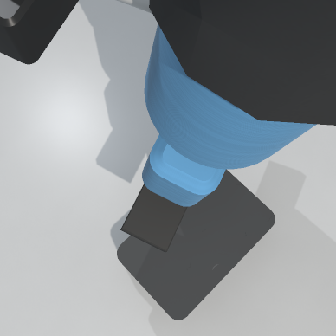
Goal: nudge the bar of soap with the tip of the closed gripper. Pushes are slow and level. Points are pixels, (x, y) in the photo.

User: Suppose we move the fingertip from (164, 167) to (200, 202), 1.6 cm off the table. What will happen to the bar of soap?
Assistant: It slides, and turns clockwise by about 20° (seen from above).
